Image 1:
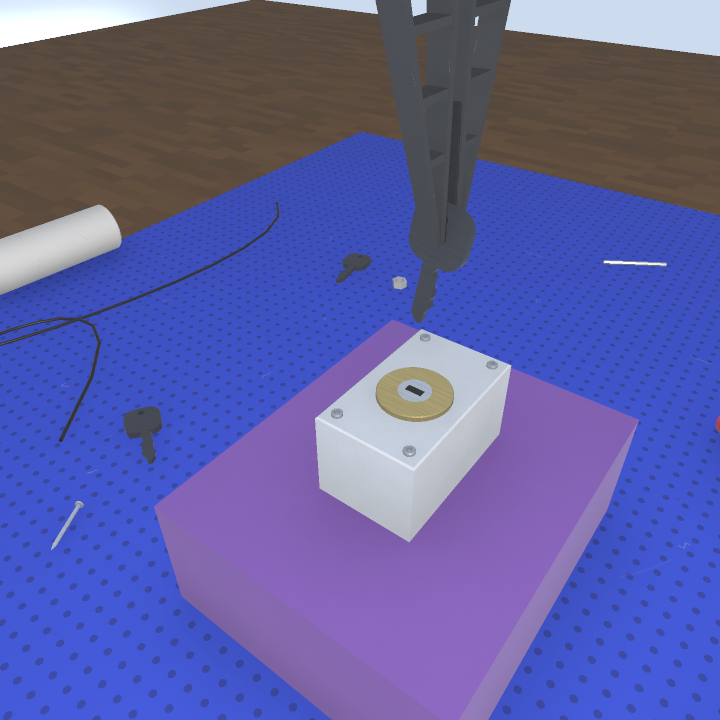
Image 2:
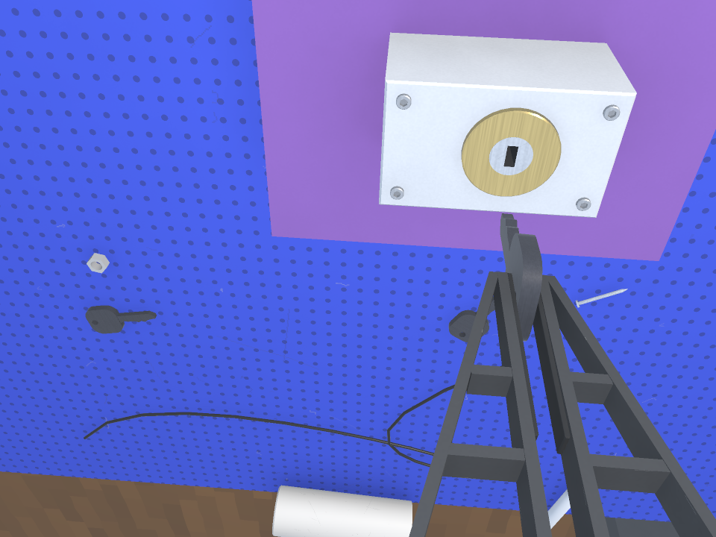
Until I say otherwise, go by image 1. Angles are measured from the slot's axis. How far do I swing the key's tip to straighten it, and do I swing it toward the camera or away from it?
3°, toward the camera

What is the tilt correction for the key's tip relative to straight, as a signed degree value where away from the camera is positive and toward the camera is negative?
-3°

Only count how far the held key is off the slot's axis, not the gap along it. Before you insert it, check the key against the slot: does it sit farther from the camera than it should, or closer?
Farther

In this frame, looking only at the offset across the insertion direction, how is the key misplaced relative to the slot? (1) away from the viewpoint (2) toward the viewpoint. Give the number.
1

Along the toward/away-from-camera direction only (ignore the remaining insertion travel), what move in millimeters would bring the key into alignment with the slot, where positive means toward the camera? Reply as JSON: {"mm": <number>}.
{"mm": 4.3}

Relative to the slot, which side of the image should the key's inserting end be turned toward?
Right

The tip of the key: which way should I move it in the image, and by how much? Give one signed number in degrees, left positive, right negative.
-9°

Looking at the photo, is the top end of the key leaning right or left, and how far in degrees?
Right, 9°
